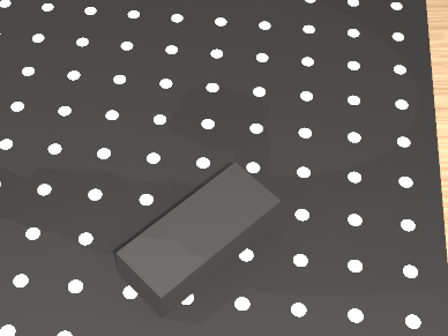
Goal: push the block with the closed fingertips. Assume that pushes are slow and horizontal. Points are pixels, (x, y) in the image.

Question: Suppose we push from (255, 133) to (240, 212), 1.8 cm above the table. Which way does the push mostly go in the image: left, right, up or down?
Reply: down

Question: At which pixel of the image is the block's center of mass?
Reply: (199, 237)

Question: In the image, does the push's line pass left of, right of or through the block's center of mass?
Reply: Right of it

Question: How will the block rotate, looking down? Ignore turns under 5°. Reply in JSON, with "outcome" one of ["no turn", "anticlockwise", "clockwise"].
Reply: {"outcome": "clockwise"}
